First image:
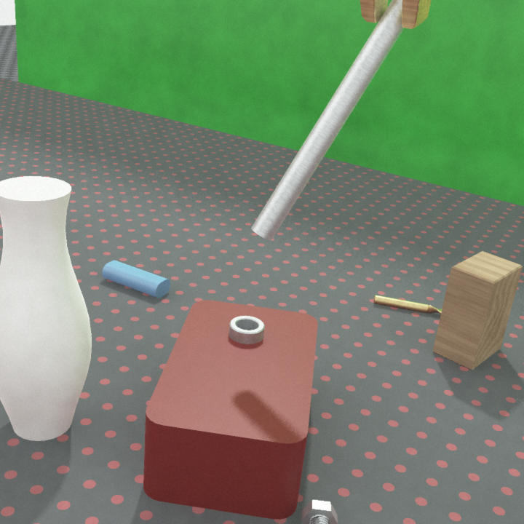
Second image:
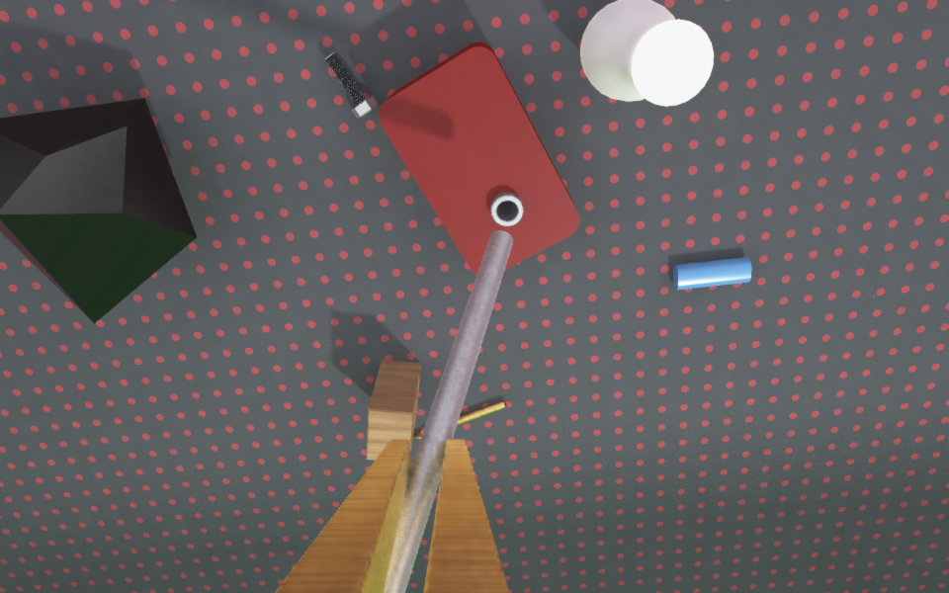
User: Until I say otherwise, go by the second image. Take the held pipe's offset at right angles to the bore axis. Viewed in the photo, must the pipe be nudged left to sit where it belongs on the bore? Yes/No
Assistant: No
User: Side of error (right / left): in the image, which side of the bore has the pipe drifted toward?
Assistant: Left
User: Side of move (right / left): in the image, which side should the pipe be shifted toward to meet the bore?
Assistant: Right
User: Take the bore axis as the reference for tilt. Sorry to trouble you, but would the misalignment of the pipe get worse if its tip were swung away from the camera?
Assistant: No
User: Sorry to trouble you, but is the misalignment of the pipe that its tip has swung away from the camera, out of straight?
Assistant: No
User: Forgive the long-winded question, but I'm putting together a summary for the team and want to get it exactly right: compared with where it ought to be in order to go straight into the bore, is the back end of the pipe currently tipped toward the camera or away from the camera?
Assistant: Away
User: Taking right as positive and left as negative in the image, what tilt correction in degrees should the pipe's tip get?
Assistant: -17°
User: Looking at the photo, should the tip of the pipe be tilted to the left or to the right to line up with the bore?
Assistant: To the left.
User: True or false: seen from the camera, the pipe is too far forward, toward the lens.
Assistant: True
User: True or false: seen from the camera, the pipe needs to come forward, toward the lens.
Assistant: False
